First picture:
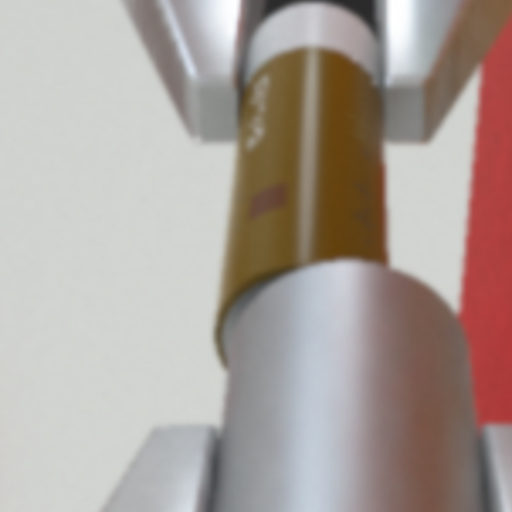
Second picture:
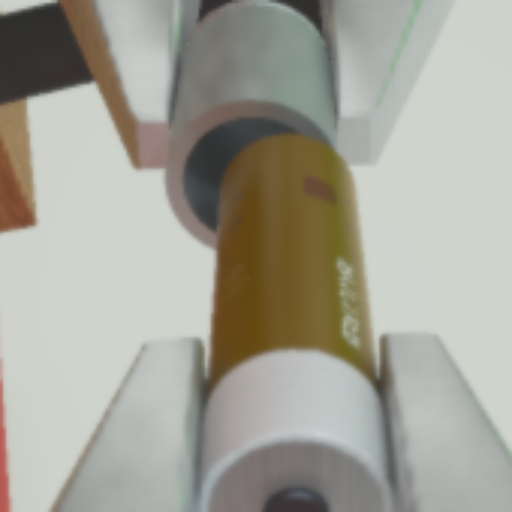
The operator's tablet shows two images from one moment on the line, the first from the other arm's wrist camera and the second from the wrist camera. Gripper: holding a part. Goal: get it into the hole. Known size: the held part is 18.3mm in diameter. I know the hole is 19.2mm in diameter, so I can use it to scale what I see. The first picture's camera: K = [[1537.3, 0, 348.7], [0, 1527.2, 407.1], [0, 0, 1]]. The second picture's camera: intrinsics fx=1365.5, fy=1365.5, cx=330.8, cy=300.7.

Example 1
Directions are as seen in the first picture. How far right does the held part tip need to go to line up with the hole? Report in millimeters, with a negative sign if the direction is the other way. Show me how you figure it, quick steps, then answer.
Tip at (303, 341), hole at (349, 362)
Gap along the axis ≈ 3.8 mm
Pushed straight in, it lands at (302, 363)
Its miss has a component of 47.1 px left
Scale that way ≈ 9.99 px/mm
Offset = 47.1 / 9.99 = 4.7 mm
Answer: 4.7
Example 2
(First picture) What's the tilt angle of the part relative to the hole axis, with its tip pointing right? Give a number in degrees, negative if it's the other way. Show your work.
Tip at (303, 341)
50 mm back along its center line: (312, 116)
If it were straight, that would be at (312, 116)
The difference has a component of 0.0 px right
At about 7.82 px/mm, that's 0.0 / 7.82 = 0.0 mm
Its rear end leans asin(0.0 / 50) = 0° that way
Answer: 0
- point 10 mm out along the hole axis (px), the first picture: (349, 306)
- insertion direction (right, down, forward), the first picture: [0.00, 0.61, -0.79]
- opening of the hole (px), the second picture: (253, 181)
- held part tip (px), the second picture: (288, 195)
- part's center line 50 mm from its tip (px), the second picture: (293, 416)
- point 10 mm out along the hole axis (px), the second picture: (252, 216)
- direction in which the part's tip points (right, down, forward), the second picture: [-0.04, -0.52, 0.85]
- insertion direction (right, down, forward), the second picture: [-0.04, -0.52, 0.85]
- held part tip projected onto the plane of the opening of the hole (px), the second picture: (288, 182)
